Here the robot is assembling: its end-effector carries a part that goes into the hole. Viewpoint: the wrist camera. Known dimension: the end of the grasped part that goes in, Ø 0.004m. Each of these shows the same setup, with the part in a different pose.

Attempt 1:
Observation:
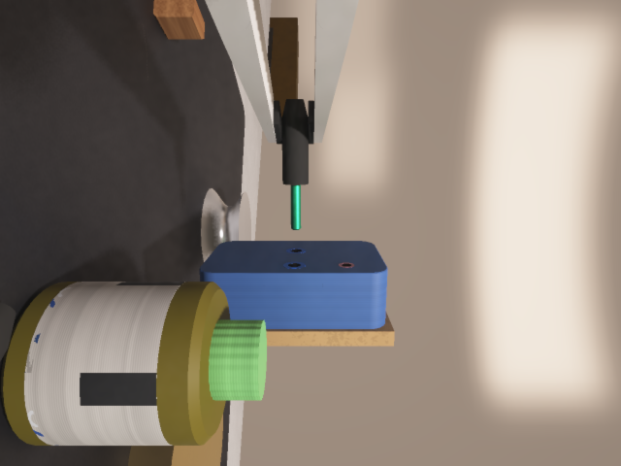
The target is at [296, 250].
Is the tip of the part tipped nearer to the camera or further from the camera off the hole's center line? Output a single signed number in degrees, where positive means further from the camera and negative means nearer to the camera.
0
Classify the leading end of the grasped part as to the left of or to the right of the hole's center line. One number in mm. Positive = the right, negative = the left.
0.0

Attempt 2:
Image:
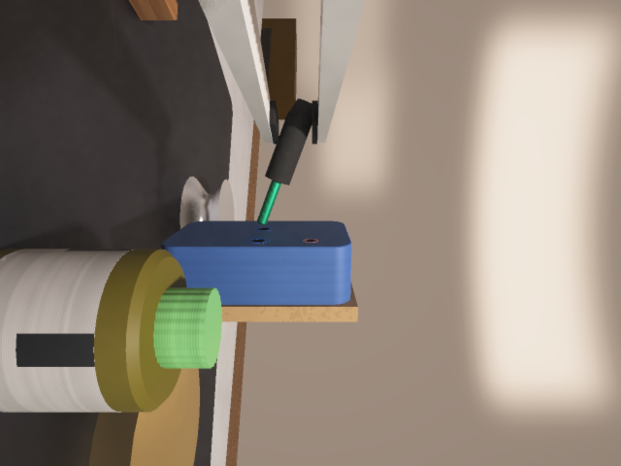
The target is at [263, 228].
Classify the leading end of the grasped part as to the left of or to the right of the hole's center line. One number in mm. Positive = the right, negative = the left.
-0.9

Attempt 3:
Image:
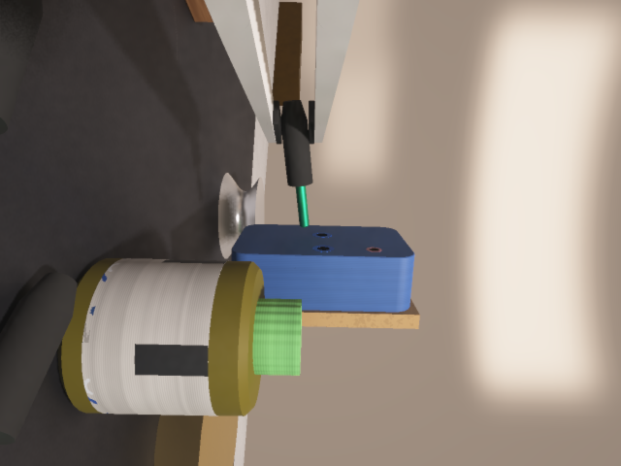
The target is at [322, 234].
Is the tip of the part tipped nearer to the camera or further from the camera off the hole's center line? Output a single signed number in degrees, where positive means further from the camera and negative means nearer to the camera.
+7
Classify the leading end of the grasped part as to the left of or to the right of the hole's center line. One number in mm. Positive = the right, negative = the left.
-7.2
